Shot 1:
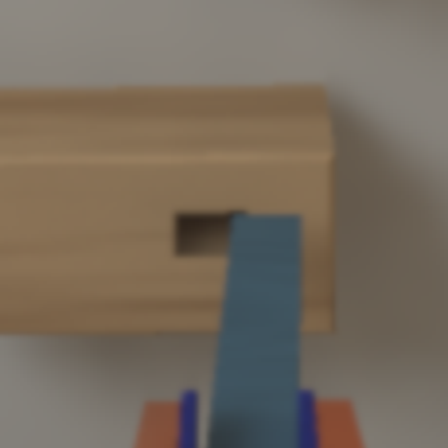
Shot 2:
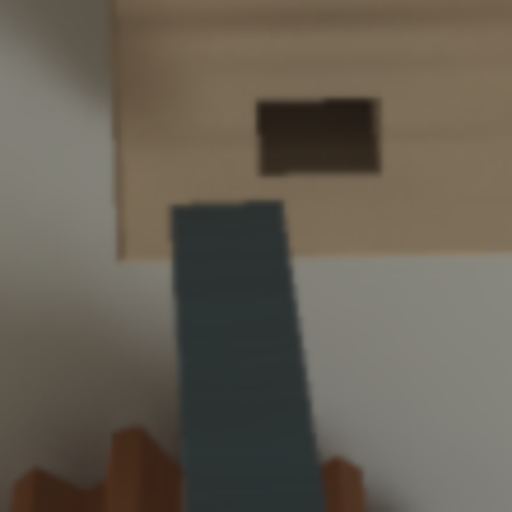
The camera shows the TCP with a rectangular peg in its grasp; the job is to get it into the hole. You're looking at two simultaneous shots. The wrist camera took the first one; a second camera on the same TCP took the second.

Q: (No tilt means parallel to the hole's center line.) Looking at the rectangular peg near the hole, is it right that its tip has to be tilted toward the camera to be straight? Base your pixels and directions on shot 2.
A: No

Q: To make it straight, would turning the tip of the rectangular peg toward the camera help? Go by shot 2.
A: No

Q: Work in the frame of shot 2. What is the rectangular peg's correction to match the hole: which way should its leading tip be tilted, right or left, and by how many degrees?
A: Right, 2 degrees

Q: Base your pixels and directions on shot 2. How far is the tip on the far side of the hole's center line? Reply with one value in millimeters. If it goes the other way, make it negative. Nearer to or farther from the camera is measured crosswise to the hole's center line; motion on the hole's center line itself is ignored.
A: +3.5

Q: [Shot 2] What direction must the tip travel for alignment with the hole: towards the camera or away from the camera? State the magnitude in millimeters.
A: 3.5 mm towards

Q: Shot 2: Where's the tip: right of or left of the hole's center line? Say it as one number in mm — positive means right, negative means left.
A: -7.1

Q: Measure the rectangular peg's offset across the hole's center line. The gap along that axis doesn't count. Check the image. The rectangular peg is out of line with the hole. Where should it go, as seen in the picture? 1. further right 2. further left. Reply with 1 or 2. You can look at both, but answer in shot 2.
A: 1

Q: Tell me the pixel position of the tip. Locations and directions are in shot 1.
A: [267, 234]

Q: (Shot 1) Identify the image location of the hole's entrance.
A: [210, 234]

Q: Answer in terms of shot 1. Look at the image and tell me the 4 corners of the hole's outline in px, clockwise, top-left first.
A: [172, 211], [247, 211], [248, 256], [174, 257]

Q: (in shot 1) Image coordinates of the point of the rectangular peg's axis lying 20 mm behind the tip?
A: [262, 319]

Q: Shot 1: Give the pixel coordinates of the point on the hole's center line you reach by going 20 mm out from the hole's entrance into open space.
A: [206, 321]

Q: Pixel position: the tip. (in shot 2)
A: [227, 233]

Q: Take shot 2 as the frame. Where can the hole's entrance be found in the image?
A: [319, 137]

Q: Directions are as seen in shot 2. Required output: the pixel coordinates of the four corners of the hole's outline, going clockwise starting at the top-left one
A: [256, 100], [380, 97], [381, 173], [258, 176]

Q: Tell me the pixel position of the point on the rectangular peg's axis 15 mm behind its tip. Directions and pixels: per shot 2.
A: [238, 351]

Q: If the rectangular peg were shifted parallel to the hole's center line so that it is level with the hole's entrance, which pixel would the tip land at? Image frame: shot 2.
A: [226, 185]

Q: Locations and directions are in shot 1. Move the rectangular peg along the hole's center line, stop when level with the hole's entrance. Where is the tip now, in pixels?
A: [266, 205]

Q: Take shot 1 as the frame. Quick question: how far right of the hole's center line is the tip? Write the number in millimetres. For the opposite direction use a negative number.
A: +6.9

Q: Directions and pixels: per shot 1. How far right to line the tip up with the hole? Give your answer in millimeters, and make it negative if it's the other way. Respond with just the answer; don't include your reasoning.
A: -6.9
